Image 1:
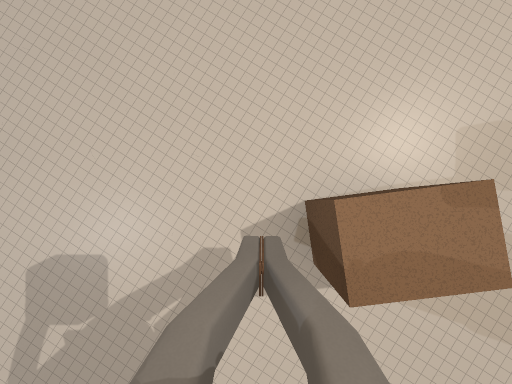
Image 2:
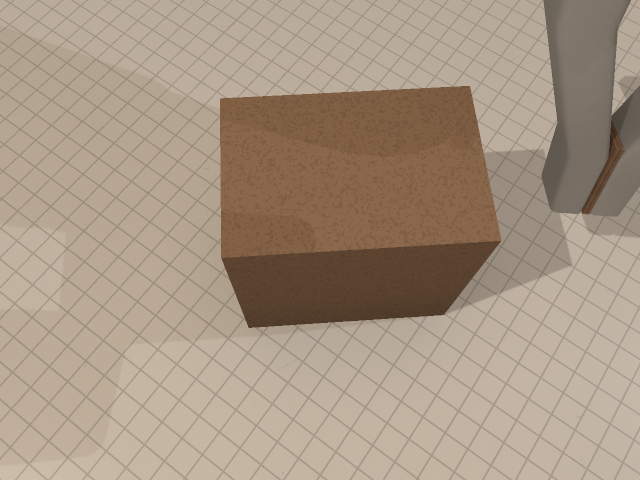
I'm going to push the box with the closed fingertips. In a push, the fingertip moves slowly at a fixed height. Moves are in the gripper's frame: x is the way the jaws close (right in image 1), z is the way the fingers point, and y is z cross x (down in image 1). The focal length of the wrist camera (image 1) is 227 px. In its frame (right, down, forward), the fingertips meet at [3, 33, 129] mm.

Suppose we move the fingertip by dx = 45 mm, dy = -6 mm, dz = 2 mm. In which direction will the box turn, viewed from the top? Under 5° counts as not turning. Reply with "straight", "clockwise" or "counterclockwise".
straight

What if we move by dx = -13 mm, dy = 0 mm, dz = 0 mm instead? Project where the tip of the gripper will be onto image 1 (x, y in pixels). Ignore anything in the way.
[237, 250]

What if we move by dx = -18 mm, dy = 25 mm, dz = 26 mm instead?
[236, 261]

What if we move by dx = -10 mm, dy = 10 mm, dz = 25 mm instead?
[246, 243]

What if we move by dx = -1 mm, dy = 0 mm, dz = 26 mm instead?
[260, 229]

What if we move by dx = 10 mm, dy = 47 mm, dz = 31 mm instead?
[274, 284]

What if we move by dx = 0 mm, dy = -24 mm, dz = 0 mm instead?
[262, 210]

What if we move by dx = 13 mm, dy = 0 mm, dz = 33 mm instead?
[280, 226]
